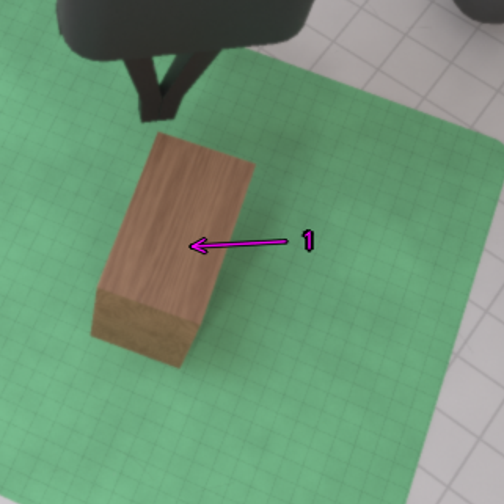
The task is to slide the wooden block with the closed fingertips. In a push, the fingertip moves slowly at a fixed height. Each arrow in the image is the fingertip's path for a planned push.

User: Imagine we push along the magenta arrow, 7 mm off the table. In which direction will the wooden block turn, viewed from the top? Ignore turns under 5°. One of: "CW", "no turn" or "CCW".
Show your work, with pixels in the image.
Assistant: The push goes from (285, 241) to (192, 246).
In the image, it goes mostly left.
The center of mass is at (169, 253). Projected to the push's height, it's at (162, 275).
The push's line passes above the center of mass.
Pushing left, above the center of mass, turns it counterclockwise.
Answer: CCW
